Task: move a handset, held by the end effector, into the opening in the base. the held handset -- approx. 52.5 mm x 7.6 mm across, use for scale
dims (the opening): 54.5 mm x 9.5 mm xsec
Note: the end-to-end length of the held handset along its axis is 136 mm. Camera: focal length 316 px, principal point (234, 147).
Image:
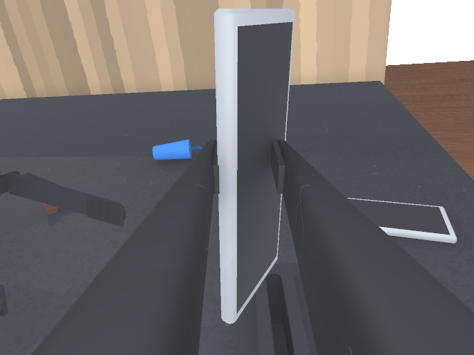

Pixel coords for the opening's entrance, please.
(278, 309)

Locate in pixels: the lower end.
(252, 285)

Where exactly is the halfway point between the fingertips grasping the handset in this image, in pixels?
(246, 150)

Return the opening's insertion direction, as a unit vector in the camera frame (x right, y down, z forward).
[0.10, 0.91, 0.40]

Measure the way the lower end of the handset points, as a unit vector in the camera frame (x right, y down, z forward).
[0.00, 0.92, 0.40]

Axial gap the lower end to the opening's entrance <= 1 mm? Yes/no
no

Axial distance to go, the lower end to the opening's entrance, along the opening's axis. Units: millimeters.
20.4 mm

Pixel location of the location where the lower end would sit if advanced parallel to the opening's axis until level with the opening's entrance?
(255, 312)

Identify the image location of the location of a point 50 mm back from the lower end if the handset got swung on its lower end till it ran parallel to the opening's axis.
(244, 207)

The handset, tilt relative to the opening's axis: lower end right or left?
left

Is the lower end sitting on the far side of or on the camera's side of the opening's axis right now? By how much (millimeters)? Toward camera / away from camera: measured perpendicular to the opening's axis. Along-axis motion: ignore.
camera's side, 1.1 mm

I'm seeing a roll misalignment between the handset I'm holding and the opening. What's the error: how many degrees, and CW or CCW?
31° CW

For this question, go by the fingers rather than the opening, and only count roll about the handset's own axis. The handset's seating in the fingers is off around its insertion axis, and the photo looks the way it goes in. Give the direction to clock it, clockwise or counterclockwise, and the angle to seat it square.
counterclockwise, 31°

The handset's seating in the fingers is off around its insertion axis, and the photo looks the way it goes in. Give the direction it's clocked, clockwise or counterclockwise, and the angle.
clockwise, 31°

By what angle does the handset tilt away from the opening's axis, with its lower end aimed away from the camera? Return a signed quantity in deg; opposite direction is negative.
0
